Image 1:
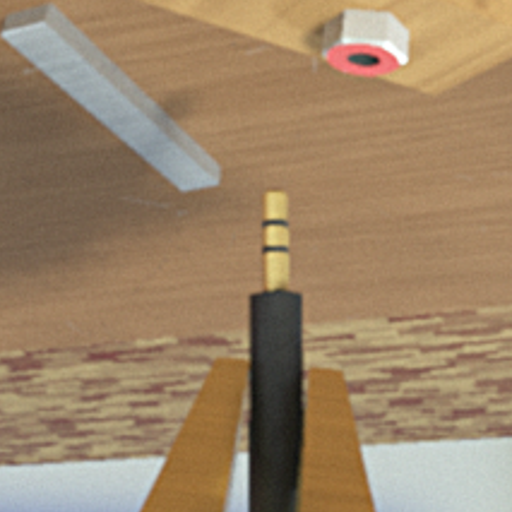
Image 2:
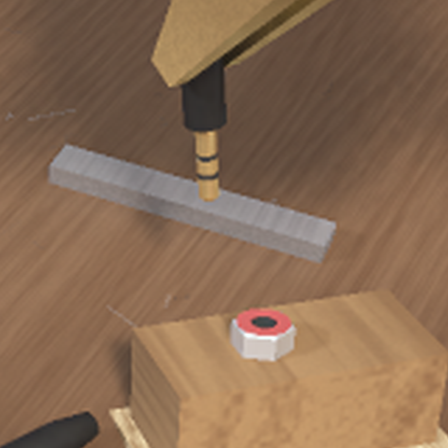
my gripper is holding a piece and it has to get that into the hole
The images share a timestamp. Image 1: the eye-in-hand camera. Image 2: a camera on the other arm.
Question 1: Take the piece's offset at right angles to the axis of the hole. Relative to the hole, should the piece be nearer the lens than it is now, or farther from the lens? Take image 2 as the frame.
Nearer
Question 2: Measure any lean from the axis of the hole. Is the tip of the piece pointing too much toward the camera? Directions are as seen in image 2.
No
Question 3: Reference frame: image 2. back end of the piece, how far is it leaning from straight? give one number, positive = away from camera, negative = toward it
-5°
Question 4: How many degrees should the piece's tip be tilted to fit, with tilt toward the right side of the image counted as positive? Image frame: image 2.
-5°
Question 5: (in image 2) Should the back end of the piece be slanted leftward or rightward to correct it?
It should be slanted rightward.
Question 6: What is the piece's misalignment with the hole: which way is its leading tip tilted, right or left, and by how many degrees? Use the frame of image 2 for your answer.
Right, 5 degrees
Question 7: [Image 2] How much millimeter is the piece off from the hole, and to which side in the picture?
10.5 mm to the left
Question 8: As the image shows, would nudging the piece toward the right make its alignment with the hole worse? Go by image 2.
No
